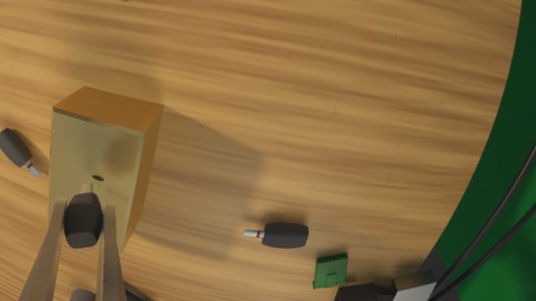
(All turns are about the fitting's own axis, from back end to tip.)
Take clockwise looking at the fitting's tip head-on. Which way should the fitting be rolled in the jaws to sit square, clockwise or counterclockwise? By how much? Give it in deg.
21° counterclockwise
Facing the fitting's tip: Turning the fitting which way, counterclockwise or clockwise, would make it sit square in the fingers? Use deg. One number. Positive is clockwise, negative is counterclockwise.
-21
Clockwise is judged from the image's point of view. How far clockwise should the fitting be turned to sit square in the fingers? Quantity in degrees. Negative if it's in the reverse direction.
21
